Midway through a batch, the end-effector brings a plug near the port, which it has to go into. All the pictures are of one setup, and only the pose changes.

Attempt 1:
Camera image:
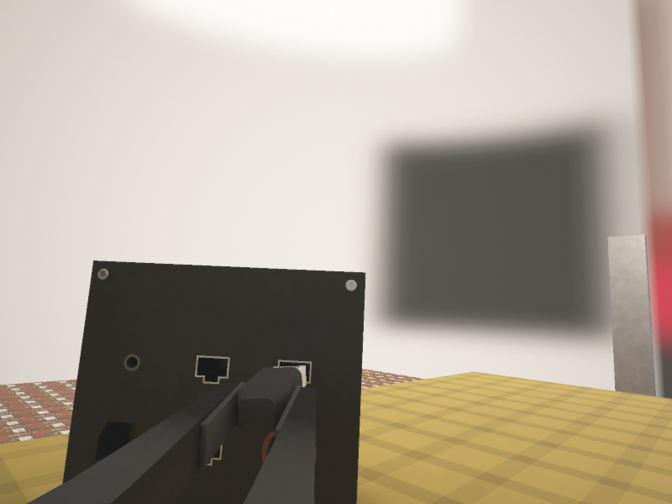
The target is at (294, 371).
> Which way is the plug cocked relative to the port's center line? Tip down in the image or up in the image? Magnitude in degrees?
up, 6 degrees
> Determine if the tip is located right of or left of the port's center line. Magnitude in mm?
0.0 mm

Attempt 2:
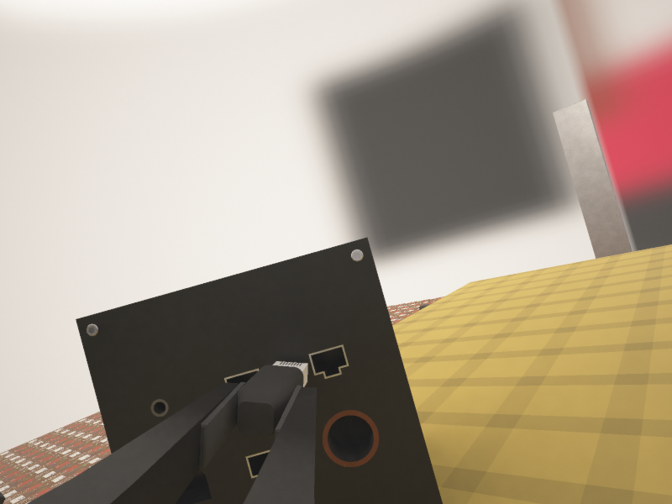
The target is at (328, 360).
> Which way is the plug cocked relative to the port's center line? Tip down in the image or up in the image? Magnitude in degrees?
up, 2 degrees
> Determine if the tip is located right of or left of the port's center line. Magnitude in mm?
left, 13.2 mm

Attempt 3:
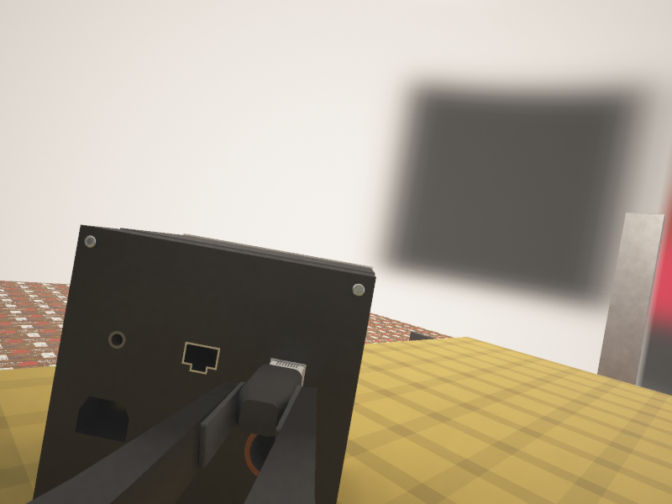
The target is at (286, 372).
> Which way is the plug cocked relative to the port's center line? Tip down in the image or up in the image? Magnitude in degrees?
0 degrees
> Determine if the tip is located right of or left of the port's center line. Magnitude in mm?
0.0 mm

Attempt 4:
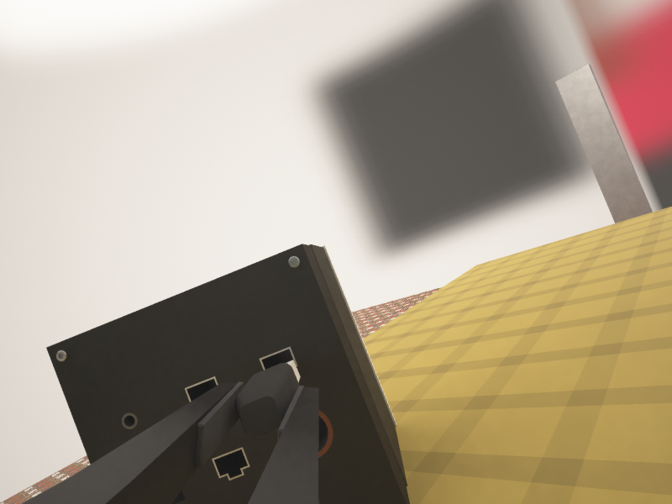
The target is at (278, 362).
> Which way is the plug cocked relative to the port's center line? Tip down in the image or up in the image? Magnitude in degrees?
down, 1 degree
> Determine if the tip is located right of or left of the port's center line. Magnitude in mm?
right, 3.6 mm

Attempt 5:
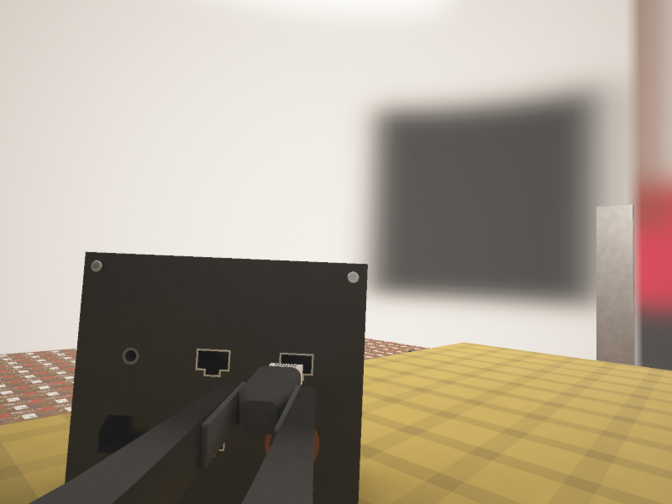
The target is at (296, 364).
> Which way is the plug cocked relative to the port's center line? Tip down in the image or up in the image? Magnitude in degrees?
up, 4 degrees
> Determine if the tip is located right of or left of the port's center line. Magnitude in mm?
left, 2.4 mm

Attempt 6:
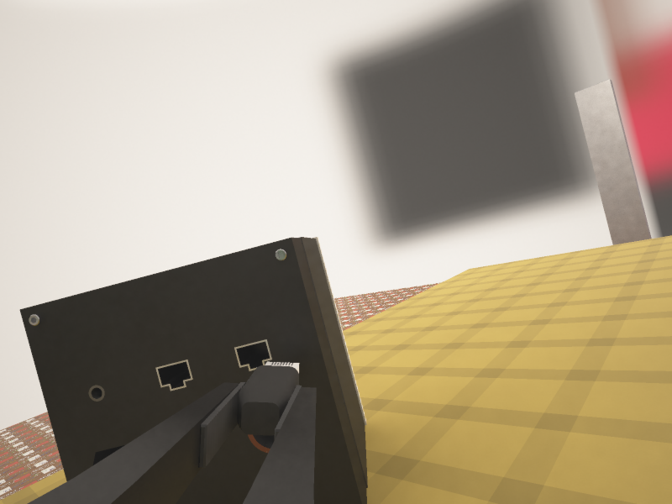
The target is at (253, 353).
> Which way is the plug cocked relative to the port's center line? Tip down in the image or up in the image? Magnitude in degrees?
down, 1 degree
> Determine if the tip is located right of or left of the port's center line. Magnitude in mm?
right, 13.2 mm

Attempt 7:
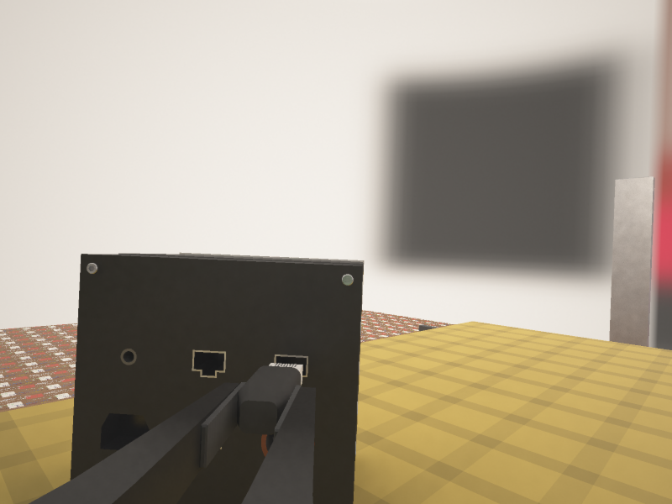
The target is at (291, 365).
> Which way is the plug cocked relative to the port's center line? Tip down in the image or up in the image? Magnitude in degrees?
0 degrees
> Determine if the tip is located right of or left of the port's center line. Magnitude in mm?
0.0 mm

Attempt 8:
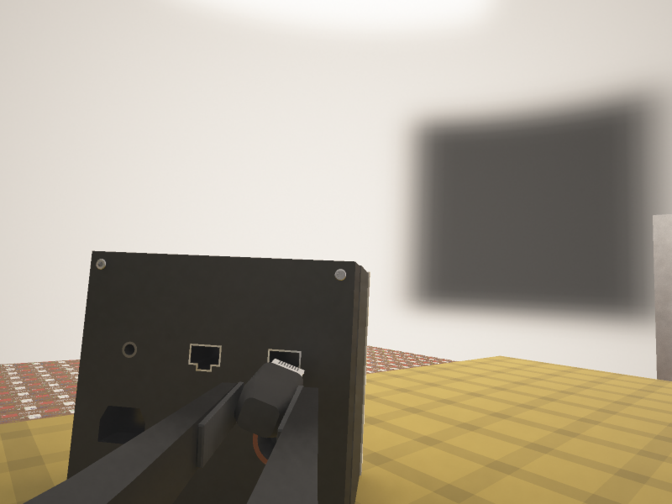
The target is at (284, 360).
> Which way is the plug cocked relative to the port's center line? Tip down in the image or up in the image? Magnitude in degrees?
up, 5 degrees
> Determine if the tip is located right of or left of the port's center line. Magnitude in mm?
right, 3.4 mm
